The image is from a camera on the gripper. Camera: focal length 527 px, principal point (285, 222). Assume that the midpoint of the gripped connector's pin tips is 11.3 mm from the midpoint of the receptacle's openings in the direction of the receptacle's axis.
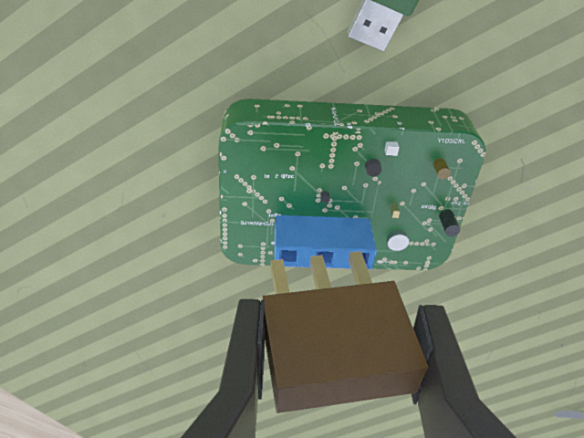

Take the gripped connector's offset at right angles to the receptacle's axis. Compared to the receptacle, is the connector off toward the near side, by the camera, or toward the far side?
Toward the near side, 11 mm.
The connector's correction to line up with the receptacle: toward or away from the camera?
Away
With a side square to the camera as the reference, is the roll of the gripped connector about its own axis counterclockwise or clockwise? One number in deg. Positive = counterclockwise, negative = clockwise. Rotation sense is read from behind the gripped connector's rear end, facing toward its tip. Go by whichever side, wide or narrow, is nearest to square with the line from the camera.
-14
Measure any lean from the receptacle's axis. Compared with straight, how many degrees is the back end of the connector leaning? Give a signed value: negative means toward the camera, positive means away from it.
+8°
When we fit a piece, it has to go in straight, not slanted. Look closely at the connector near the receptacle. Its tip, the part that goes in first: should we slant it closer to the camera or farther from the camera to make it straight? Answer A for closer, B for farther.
B
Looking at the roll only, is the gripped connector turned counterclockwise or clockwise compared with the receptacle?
Counterclockwise
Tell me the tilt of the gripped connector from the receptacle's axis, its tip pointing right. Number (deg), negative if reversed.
-8
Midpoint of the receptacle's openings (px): (325, 258)
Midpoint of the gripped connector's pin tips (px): (316, 259)
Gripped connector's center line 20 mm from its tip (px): (330, 314)
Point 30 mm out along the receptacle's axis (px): (333, 330)
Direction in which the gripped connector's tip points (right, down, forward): [-0.16, -0.71, 0.68]
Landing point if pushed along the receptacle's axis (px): (313, 235)
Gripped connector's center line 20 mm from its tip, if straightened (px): (320, 310)
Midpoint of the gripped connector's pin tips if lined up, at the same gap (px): (328, 283)
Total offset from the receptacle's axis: 11 mm
